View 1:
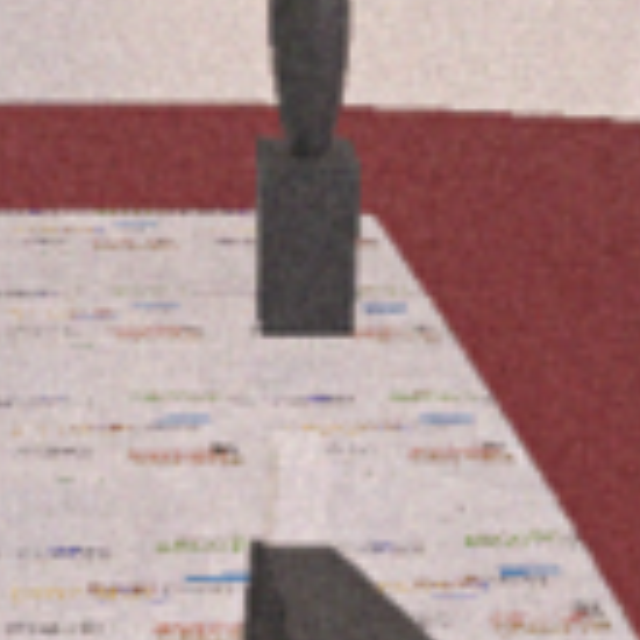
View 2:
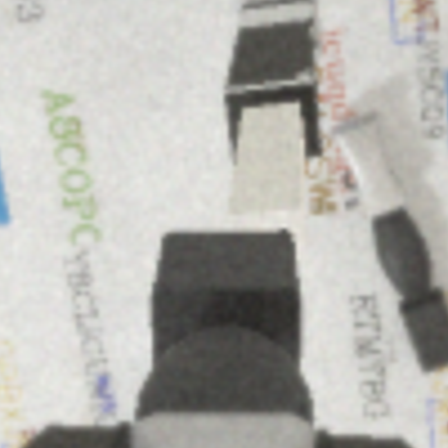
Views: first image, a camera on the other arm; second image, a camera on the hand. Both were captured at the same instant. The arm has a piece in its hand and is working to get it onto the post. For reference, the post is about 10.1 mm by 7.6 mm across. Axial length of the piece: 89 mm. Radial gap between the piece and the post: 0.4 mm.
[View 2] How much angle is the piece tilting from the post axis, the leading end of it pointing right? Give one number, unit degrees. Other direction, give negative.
-2
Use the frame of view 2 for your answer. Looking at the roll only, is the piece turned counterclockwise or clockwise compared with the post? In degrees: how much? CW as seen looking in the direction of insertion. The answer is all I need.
clockwise, 6°
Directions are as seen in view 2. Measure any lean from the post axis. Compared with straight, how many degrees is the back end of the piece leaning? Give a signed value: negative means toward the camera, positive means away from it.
-3°
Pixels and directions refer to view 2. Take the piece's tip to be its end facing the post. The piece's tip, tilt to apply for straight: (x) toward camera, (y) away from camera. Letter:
x
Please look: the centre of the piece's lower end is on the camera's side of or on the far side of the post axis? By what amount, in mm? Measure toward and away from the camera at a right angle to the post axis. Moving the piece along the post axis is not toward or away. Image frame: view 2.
camera's side, 1.5 mm
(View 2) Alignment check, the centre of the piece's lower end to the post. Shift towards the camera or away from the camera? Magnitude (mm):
away, 1.5 mm
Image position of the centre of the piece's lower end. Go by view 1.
[303, 316]
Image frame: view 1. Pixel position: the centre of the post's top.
[300, 447]
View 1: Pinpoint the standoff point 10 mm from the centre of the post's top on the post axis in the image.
[306, 388]
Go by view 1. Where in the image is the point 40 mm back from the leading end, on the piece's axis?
[309, 34]
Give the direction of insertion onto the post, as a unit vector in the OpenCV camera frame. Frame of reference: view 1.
[0.01, 0.86, 0.50]
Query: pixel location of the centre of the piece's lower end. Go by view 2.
[228, 282]
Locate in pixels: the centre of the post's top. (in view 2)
[266, 238]
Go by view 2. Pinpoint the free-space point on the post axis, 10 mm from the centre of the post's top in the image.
[265, 261]
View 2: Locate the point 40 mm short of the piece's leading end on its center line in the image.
[224, 405]
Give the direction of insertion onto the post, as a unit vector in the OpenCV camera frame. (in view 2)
[0.10, -0.39, 0.92]
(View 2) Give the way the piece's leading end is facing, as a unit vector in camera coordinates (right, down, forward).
[0.07, -0.34, 0.94]
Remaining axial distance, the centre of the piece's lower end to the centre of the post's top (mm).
23.5 mm
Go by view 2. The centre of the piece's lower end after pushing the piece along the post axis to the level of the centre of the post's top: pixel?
[235, 224]
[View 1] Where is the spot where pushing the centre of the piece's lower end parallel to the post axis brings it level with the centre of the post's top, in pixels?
[289, 461]
